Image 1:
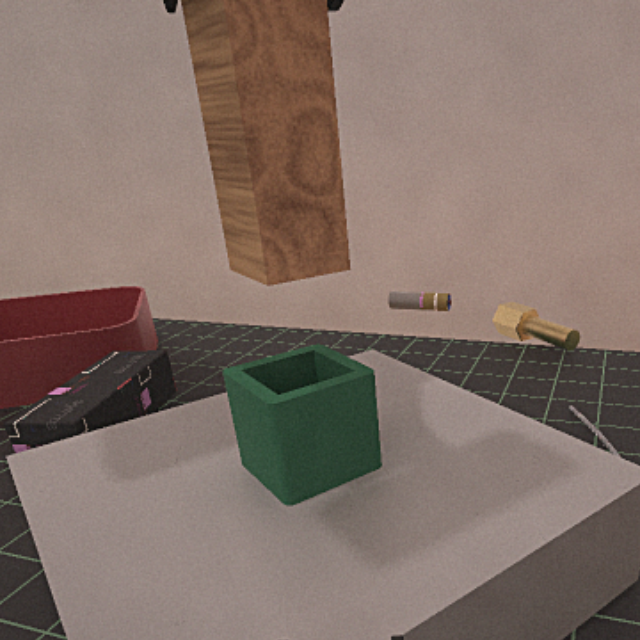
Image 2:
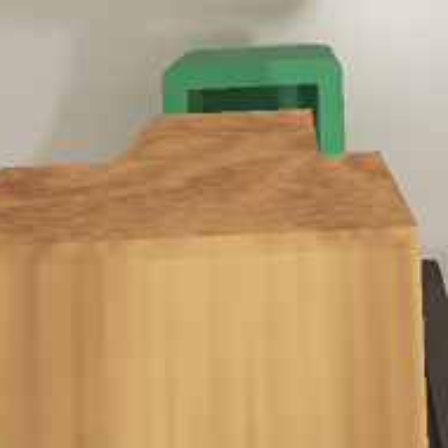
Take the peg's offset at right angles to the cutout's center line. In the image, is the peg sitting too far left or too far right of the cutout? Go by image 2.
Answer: Left

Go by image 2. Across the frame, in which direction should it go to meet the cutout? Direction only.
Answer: right
